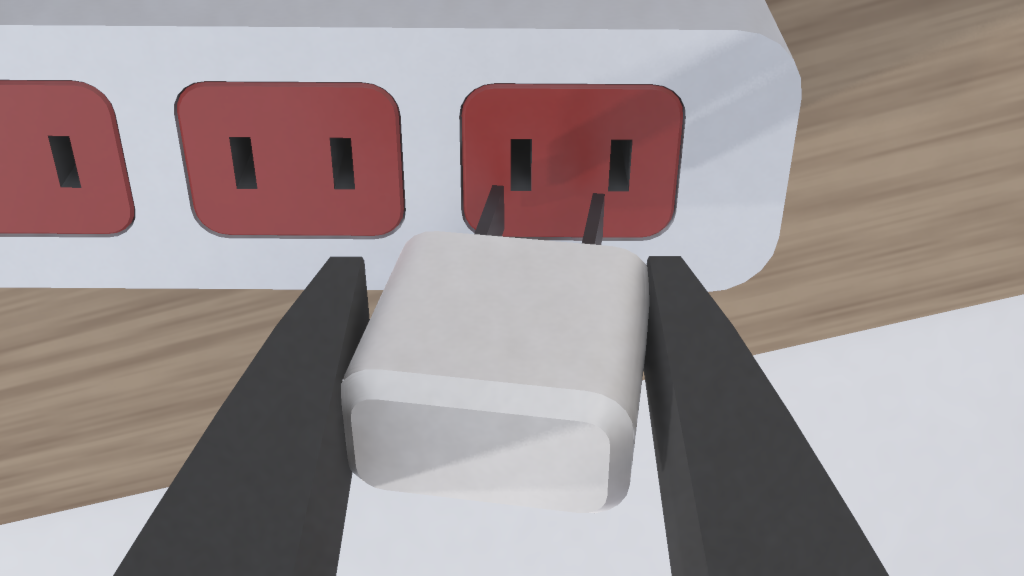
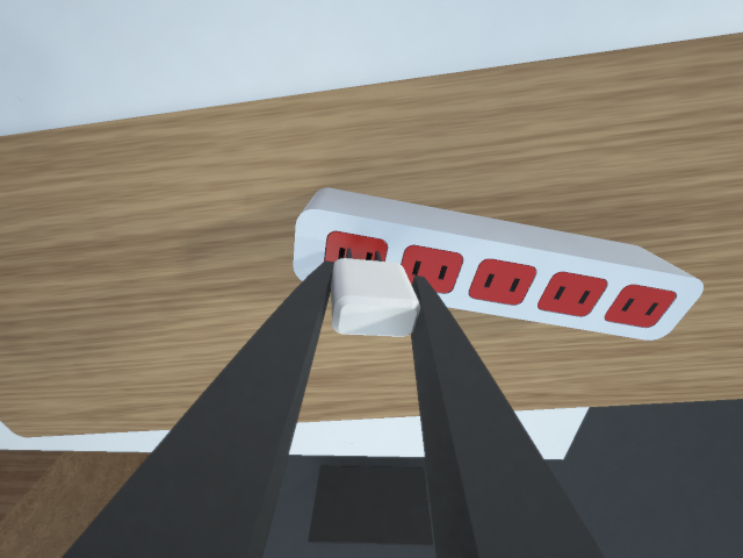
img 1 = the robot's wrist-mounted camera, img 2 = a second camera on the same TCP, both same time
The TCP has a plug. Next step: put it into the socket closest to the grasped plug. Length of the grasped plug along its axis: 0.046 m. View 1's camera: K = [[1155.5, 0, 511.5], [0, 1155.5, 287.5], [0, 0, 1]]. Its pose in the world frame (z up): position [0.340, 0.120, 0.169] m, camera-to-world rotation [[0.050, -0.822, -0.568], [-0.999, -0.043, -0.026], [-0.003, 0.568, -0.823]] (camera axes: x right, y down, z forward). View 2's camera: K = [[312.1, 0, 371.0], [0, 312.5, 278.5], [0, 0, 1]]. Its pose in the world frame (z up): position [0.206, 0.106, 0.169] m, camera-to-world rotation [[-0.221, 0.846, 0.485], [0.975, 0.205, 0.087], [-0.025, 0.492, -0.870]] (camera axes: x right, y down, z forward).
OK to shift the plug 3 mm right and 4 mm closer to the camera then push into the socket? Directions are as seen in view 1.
Not yet. Swing the plug's rear end 9 deg right, pivoting on its tip. Then make that move, and push it straight in.
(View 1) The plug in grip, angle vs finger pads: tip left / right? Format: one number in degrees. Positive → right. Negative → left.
+9
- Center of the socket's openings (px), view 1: (570, 165)
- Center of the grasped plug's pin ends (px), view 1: (548, 209)
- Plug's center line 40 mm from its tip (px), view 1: (491, 413)
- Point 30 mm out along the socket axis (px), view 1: (581, 300)
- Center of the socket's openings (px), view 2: (355, 257)
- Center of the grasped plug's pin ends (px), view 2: (362, 255)
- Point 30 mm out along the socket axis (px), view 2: (349, 291)
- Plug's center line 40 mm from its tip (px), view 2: (374, 309)
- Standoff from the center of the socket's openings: 5 mm
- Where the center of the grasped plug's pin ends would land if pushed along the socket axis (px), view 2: (362, 251)
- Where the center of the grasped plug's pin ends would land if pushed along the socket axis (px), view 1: (547, 191)
